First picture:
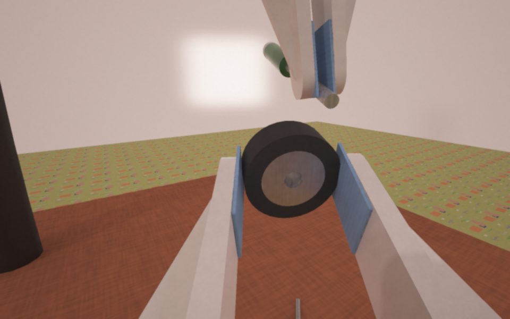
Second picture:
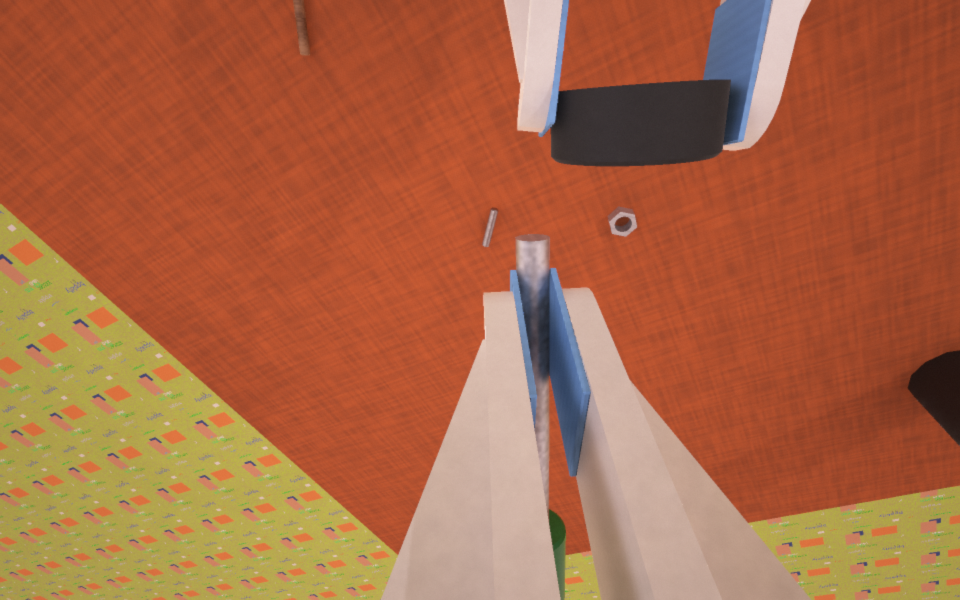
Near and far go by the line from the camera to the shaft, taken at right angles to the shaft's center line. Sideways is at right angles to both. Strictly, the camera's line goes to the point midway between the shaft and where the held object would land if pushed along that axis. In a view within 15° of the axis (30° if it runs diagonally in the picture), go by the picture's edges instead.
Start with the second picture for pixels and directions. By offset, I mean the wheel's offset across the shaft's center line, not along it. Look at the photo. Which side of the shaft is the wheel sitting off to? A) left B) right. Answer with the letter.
B
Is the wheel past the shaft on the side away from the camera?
Yes
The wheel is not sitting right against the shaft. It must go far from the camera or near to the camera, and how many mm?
Near to the camera, by 19.0 mm.
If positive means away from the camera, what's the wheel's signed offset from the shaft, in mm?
+19.0 mm
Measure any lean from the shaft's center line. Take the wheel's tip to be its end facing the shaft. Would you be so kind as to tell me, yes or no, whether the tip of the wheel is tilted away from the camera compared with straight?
Yes
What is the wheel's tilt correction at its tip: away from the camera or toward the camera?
The tip needs 3° toward the camera.
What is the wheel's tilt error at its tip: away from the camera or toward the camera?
The tip is off by 3° away from the camera.
